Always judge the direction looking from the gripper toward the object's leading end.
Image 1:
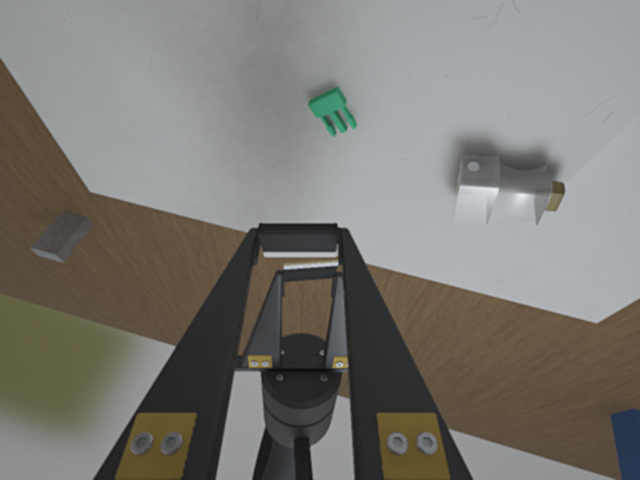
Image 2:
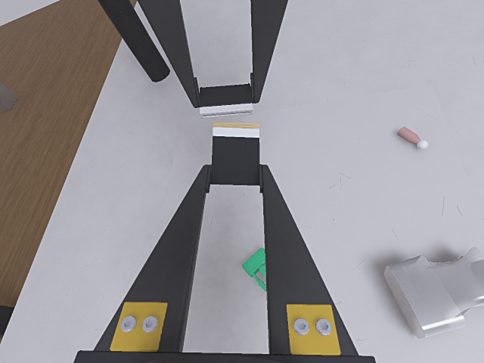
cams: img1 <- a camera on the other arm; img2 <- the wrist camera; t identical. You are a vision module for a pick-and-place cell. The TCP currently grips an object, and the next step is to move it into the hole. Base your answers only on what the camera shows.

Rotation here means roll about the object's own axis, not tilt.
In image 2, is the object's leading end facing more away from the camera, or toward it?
Away
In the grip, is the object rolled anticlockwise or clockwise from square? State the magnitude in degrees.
6 deg clockwise
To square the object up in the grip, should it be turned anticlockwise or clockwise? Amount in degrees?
6 deg anticlockwise
